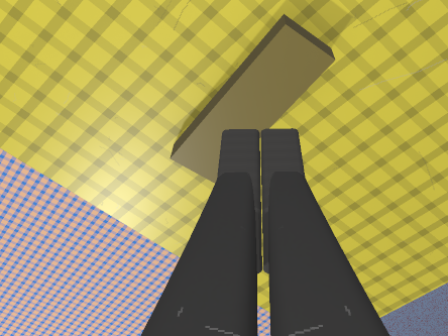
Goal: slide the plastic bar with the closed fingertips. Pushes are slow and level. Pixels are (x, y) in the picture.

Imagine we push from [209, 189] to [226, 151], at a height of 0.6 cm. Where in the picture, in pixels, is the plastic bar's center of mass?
[247, 105]

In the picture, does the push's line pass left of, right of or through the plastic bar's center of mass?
Through it

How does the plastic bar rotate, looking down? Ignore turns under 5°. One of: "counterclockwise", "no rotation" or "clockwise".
no rotation
